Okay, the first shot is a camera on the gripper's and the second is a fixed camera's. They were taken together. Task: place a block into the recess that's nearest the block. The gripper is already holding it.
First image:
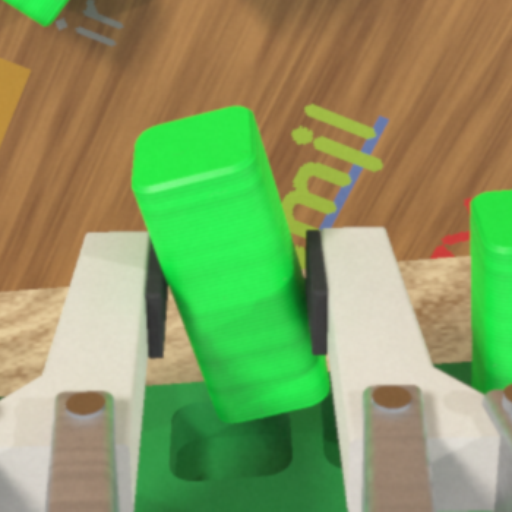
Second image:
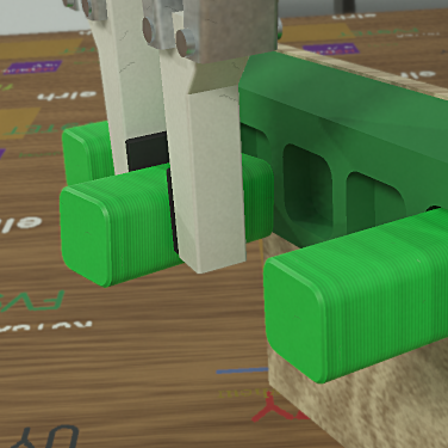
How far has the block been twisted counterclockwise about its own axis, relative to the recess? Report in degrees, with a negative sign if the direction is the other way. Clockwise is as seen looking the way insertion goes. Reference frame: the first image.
0
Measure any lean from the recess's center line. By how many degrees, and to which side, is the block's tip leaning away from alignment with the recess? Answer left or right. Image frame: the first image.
11 degrees, right
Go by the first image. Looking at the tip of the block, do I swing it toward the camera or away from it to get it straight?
Toward
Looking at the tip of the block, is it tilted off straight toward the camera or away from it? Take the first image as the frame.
Away
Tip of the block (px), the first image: [272, 378]
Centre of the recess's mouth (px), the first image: [230, 437]
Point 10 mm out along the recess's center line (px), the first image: [225, 385]
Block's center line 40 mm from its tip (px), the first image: [198, 162]
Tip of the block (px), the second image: [248, 192]
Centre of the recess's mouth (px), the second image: [307, 190]
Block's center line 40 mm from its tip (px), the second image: [95, 233]
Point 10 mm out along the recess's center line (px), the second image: [268, 201]
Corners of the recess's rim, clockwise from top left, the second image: [281, 139], [331, 160], [333, 244], [285, 218]
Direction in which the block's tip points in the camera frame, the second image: [0.77, -0.17, 0.62]
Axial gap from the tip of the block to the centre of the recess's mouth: 11 mm
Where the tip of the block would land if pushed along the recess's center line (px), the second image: [288, 182]
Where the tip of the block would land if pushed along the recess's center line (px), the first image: [276, 434]
